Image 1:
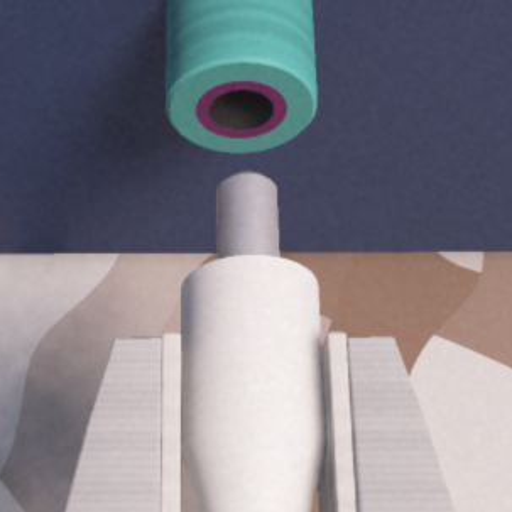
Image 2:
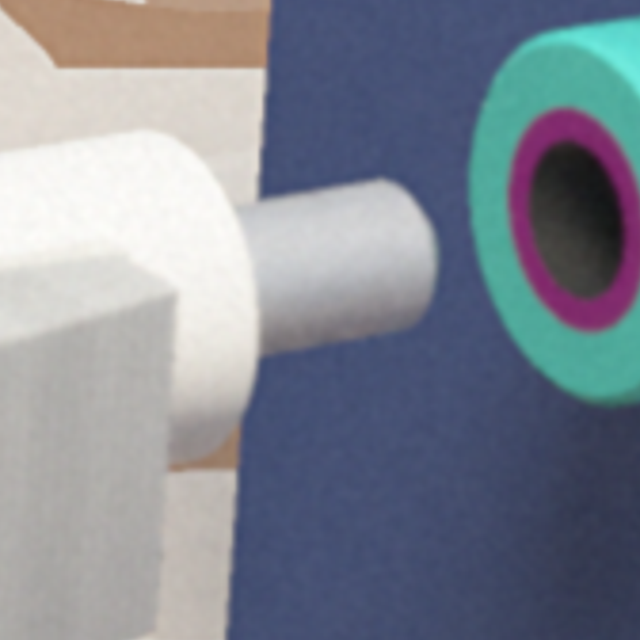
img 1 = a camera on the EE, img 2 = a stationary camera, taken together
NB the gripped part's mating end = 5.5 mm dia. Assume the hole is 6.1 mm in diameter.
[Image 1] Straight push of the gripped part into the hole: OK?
Yes. It's lined up and straight, so guide it straight in.
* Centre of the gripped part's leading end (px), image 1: (246, 183)
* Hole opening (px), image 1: (241, 110)
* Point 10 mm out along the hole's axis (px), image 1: (243, 201)
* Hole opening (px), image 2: (577, 219)
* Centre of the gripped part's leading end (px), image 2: (407, 252)
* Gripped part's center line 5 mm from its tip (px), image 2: (297, 271)
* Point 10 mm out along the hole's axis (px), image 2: (362, 258)
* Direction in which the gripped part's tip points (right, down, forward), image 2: [0.82, -0.08, 0.56]
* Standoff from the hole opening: 8.2 mm
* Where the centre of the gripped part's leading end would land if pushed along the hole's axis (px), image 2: (581, 220)
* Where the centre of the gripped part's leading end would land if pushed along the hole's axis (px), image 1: (244, 110)
